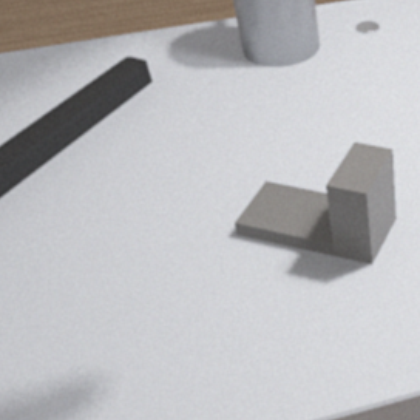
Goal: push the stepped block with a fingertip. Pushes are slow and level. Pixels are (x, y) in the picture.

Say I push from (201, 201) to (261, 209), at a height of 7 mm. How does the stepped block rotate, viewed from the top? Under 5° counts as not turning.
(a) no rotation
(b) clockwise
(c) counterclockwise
a
